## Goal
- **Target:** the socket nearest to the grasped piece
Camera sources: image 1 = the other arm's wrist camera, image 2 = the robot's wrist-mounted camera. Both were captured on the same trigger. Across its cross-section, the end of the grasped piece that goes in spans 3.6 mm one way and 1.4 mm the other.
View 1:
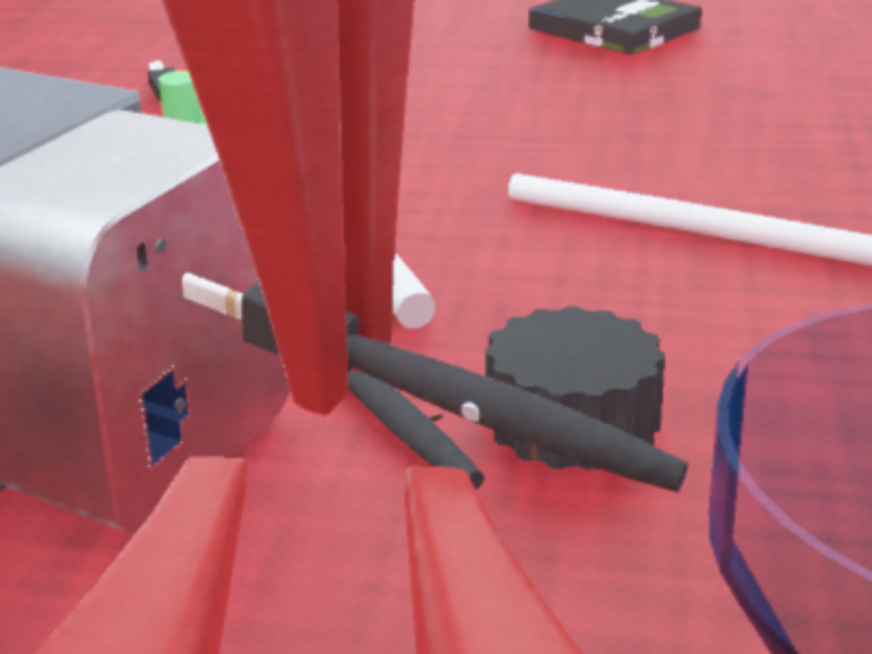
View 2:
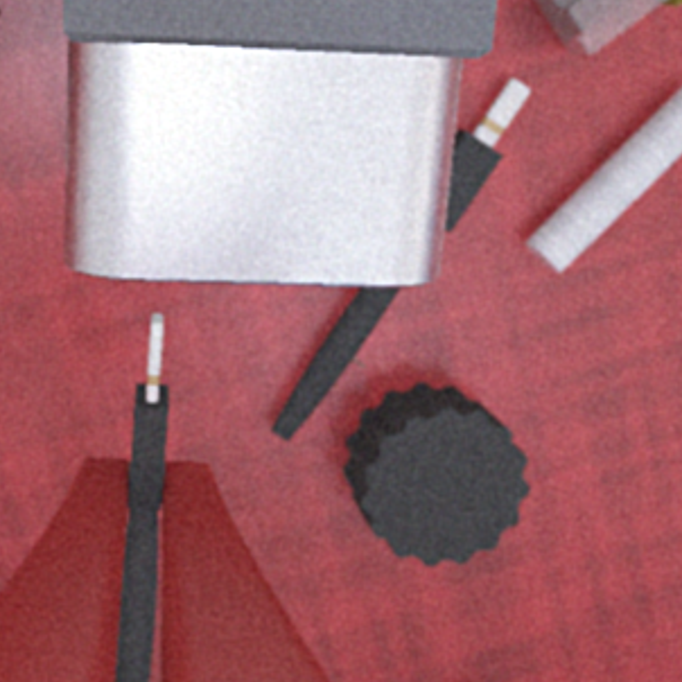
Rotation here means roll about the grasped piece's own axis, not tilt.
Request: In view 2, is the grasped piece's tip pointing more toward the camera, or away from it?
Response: Toward
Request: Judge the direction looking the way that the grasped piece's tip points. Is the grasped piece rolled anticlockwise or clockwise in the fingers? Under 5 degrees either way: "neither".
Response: neither
